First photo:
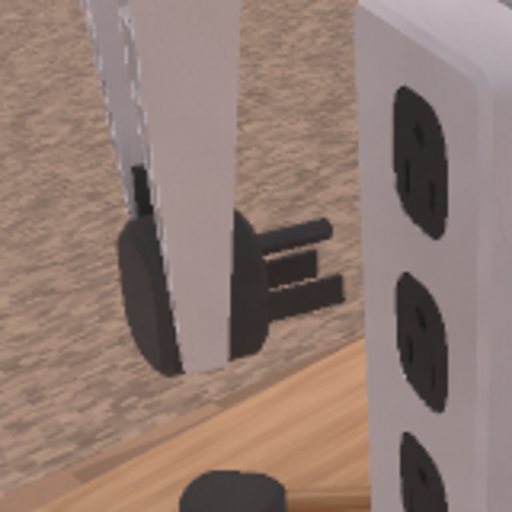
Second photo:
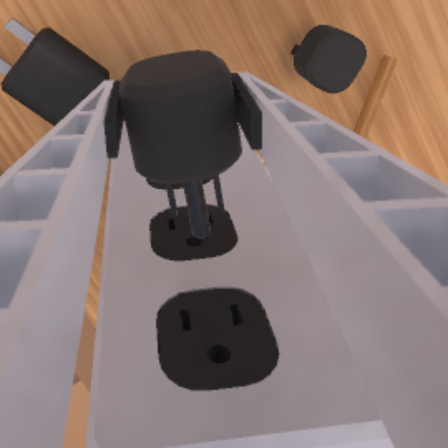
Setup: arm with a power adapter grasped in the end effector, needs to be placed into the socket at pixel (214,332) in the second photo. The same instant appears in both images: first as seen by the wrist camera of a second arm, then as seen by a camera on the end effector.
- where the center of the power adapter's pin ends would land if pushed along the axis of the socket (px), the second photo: [205, 285]
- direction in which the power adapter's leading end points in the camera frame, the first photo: [0.91, -0.27, 0.31]

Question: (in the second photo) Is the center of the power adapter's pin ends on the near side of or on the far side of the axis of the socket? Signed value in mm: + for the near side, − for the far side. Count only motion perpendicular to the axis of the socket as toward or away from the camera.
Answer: -16.0
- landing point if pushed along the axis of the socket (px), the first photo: [418, 233]
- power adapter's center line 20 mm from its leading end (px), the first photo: [241, 275]
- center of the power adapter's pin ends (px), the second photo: [199, 220]
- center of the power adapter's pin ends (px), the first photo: [329, 253]

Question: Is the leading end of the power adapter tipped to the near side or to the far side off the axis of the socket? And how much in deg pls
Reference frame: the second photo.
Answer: 0°
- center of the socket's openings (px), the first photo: [418, 164]
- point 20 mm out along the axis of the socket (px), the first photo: [328, 182]
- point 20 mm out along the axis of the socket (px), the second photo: [207, 260]

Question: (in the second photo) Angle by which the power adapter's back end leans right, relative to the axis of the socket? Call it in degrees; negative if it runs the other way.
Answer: -4

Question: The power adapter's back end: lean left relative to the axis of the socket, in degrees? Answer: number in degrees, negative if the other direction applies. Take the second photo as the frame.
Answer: 4

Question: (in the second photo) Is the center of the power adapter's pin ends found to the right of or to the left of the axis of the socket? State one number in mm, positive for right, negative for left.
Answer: -1.0
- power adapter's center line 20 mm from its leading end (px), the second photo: [186, 151]

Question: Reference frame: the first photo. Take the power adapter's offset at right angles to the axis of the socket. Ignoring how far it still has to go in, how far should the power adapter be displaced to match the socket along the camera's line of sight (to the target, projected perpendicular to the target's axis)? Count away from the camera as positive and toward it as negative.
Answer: -7.4 mm

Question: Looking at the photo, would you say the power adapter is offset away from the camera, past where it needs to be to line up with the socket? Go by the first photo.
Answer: Yes
